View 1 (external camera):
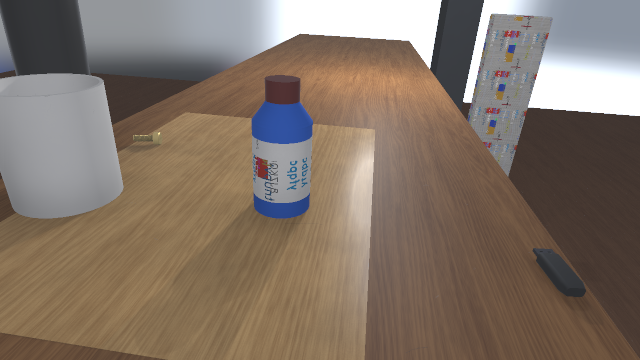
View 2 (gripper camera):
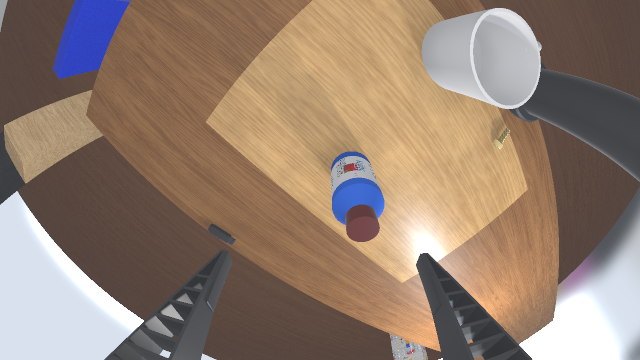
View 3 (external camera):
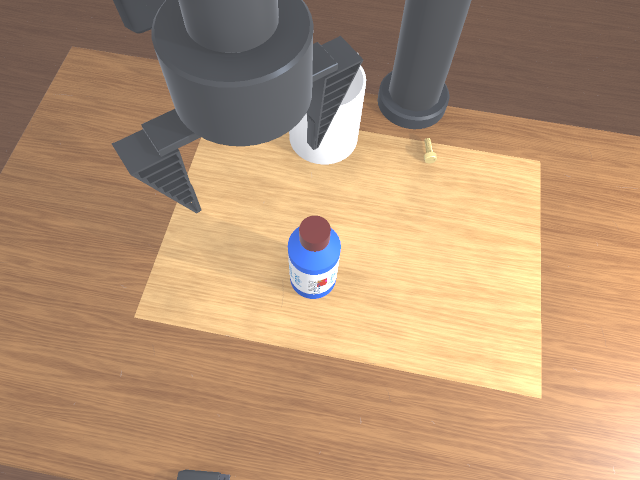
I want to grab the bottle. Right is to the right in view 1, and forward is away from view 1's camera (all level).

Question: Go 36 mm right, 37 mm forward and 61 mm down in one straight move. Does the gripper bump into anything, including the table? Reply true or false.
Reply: false
